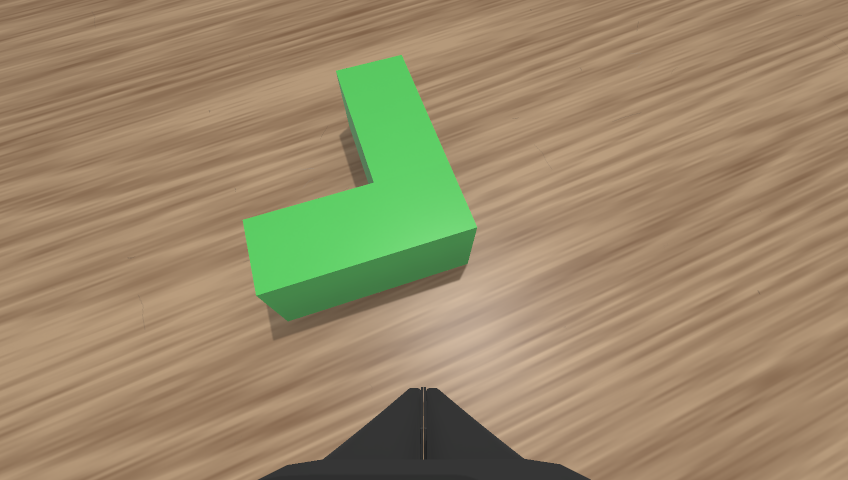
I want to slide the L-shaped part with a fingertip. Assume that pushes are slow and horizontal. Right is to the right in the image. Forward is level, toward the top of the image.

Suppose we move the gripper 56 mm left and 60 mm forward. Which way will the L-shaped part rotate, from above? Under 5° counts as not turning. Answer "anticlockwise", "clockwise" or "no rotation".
clockwise

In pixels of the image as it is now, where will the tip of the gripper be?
(279, 236)

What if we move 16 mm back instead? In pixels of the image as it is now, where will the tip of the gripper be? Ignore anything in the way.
(423, 456)
